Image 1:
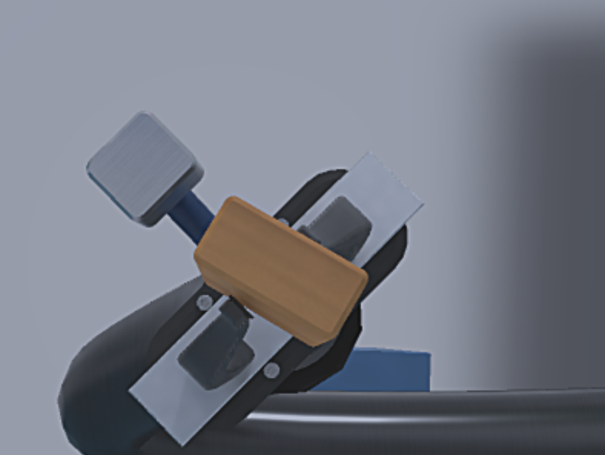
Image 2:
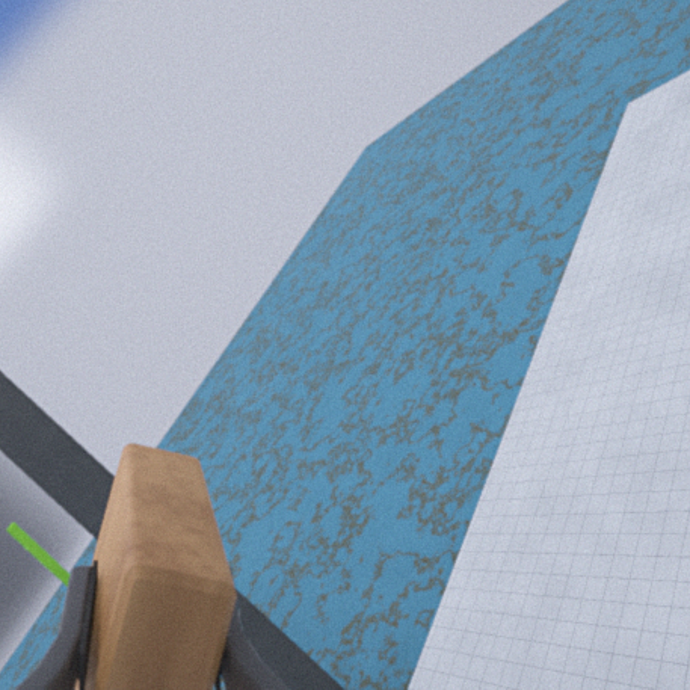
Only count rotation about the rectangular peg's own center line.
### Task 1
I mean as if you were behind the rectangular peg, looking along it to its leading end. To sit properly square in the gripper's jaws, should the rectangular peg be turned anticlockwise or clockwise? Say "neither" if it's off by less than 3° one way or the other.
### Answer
Anticlockwise
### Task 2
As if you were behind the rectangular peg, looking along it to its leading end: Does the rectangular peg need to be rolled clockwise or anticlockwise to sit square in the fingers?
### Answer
Anticlockwise
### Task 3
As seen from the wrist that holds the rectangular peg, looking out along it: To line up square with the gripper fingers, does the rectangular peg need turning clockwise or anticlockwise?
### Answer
Anticlockwise
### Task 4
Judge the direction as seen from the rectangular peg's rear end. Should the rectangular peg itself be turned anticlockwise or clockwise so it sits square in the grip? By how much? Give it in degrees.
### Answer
15° anticlockwise
